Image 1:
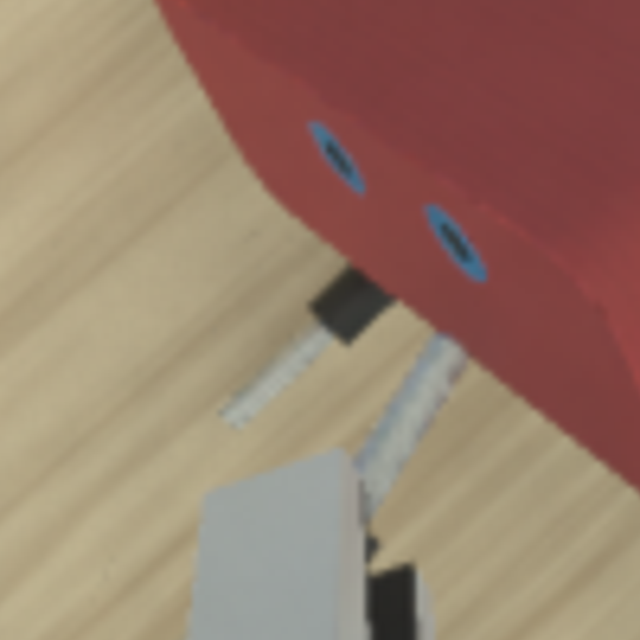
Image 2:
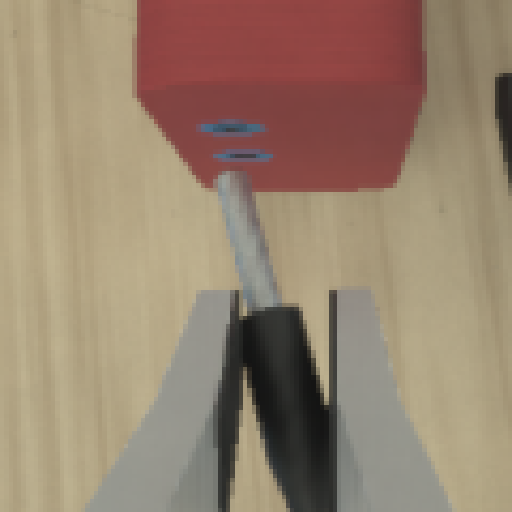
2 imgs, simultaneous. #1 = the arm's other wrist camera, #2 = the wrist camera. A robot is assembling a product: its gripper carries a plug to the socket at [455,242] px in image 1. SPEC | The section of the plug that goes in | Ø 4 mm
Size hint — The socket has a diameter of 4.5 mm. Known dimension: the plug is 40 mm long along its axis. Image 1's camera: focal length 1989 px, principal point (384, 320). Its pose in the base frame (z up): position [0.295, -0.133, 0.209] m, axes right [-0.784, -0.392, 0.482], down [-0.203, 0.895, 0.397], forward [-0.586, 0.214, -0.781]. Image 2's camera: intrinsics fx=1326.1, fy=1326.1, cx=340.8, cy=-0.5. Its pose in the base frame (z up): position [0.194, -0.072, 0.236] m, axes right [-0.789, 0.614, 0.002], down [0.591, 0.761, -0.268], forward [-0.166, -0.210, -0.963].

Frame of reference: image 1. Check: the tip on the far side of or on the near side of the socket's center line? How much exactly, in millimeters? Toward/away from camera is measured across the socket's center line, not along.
Near side, 7.6 mm
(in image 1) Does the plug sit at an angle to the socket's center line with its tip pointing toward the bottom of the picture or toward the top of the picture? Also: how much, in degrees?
Up, 20°
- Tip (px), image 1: (454, 341)
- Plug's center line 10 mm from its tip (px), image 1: (392, 440)
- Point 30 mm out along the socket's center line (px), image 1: (186, 444)
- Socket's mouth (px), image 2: (231, 128)
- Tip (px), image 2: (230, 172)
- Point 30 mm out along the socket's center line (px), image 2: (229, 373)
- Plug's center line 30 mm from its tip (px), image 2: (294, 424)
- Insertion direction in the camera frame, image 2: [-0.01, -0.96, 0.27]
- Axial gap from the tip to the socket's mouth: 7.1 mm
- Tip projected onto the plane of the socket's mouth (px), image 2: (231, 113)
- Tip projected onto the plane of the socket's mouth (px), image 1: (519, 292)
